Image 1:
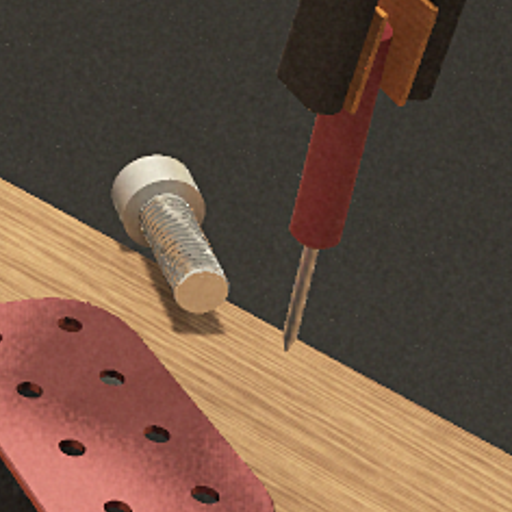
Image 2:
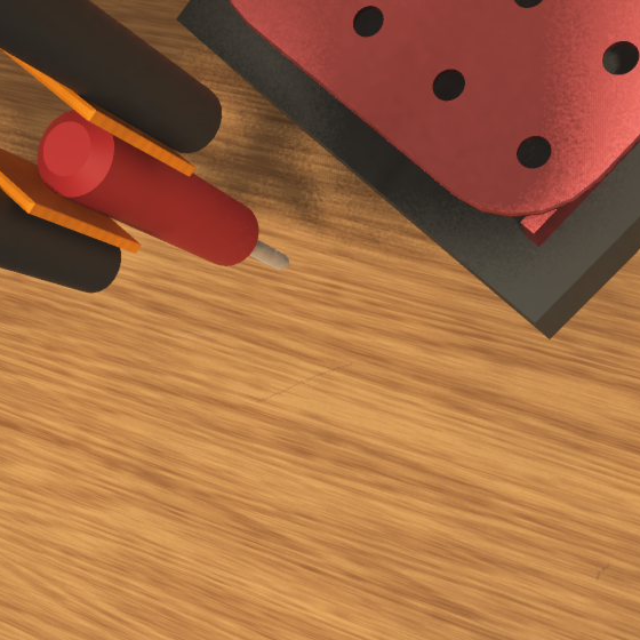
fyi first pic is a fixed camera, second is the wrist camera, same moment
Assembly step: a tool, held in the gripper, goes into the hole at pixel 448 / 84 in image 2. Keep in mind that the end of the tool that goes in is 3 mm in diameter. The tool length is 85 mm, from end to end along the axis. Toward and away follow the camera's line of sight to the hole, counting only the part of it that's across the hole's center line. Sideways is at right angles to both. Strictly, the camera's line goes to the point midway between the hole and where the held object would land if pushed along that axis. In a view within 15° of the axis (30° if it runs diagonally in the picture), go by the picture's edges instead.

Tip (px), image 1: (285, 351)
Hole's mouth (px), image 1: (111, 377)
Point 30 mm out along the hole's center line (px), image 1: (131, 258)
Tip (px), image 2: (288, 265)
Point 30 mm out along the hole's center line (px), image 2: (423, 32)
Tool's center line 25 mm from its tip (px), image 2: (243, 241)
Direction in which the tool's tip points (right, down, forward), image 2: [0.46, 0.01, 0.89]
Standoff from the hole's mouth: 0 mm
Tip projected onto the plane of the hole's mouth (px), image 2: (288, 265)
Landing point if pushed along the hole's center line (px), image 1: (285, 352)
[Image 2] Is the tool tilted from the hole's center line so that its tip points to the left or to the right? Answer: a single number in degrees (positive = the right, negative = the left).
2
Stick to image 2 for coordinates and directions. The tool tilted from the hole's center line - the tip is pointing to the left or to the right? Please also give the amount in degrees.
Right, 2 degrees
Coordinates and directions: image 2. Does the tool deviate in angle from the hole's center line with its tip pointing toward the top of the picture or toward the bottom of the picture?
Down
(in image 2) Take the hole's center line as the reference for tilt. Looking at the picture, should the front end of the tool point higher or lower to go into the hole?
higher
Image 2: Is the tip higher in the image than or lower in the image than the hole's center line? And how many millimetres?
Lower, 30 mm
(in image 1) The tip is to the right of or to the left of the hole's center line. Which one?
Right
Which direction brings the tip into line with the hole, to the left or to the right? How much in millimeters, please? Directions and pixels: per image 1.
Left, 34 mm
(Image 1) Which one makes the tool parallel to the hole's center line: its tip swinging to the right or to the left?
Right
